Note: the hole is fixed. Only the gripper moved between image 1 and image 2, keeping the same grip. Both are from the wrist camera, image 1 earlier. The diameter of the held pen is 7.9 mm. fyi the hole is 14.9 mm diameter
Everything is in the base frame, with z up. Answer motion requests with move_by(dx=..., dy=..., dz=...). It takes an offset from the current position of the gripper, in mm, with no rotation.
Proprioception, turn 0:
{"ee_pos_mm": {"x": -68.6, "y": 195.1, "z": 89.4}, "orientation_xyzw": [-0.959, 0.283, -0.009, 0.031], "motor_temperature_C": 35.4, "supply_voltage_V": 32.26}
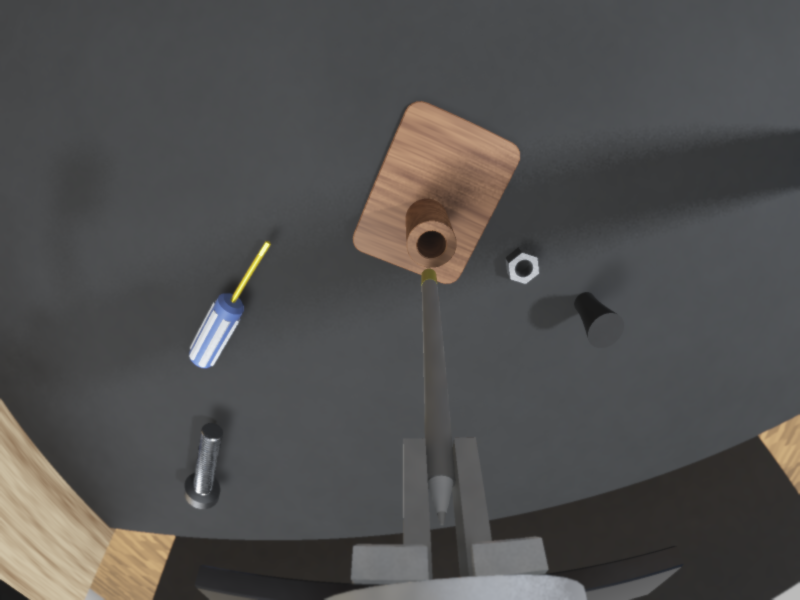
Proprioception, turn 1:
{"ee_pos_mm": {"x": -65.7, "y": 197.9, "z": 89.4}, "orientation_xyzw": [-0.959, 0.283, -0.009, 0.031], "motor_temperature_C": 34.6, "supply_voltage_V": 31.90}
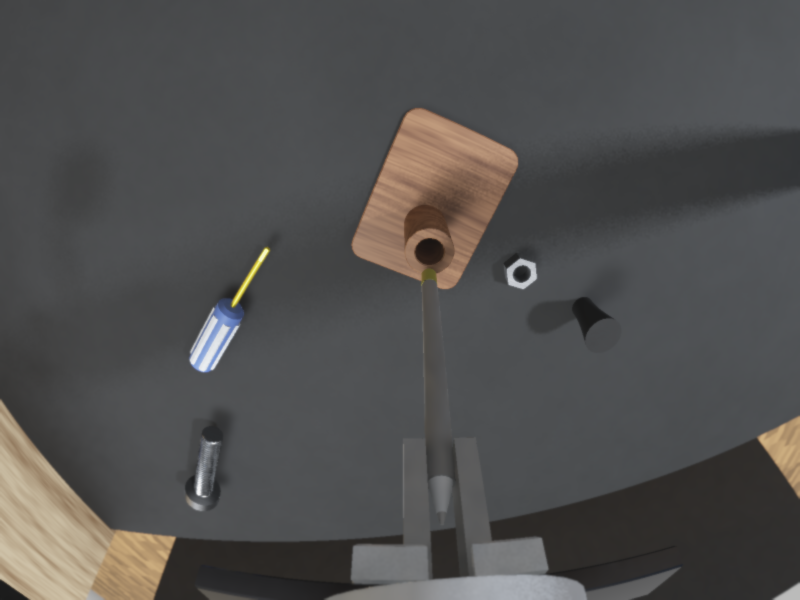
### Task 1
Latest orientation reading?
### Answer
[-0.959, 0.283, -0.009, 0.031]
